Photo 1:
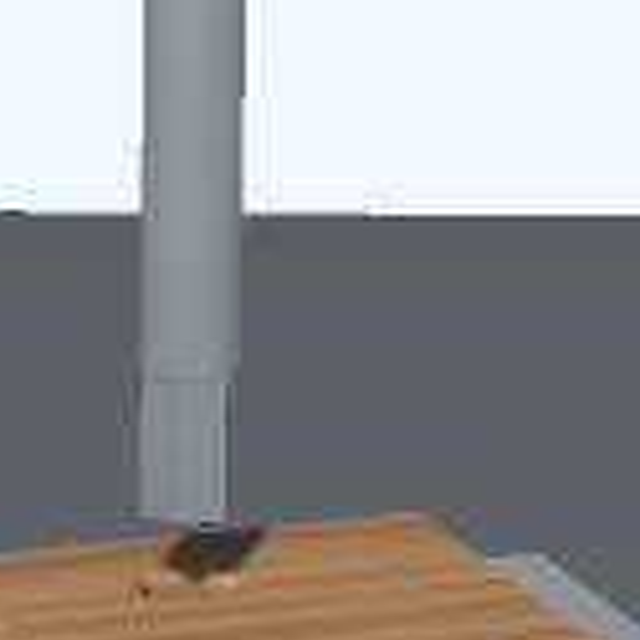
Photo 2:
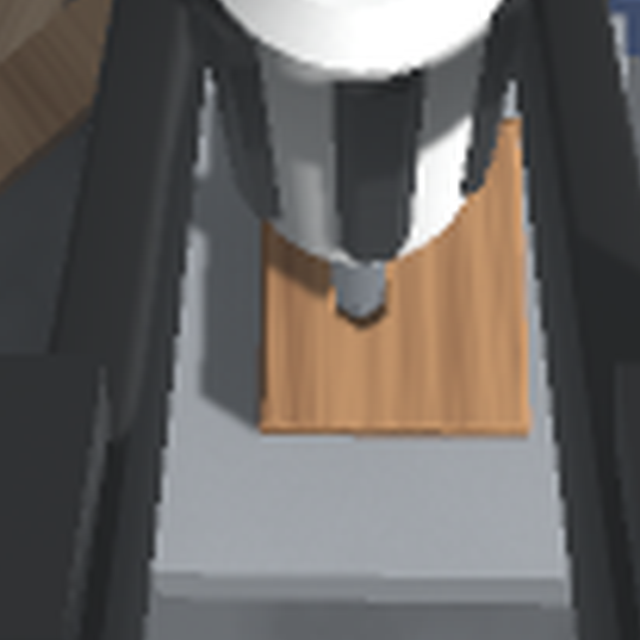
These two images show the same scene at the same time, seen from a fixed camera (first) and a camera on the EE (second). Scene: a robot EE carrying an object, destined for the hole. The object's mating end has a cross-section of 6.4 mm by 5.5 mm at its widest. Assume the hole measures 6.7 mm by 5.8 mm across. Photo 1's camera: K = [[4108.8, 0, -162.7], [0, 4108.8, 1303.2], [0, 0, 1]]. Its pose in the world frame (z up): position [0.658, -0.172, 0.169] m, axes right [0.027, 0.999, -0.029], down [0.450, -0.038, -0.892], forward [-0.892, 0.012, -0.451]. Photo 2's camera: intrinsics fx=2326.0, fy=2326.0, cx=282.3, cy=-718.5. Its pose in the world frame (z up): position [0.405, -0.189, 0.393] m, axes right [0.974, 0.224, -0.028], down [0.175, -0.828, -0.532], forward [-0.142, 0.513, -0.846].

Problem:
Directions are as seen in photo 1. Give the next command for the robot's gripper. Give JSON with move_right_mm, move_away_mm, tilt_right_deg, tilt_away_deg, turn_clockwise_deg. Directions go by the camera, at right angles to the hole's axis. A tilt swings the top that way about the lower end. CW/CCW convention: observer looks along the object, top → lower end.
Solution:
{"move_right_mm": -0.1, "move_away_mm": 0.0, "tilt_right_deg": 0, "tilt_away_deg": 0, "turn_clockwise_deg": 0}
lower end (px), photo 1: (187, 517)
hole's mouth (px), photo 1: (184, 585)
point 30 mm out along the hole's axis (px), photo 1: (189, 120)
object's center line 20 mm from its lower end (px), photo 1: (191, 208)
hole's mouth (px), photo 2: (358, 297)
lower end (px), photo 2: (358, 290)
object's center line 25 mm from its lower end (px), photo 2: (358, 251)
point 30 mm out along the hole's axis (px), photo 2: (358, 253)
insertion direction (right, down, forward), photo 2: [0.03, 0.53, 0.85]
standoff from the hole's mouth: 0.5 cm
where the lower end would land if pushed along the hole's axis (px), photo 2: (358, 296)
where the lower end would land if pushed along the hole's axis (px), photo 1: (186, 585)
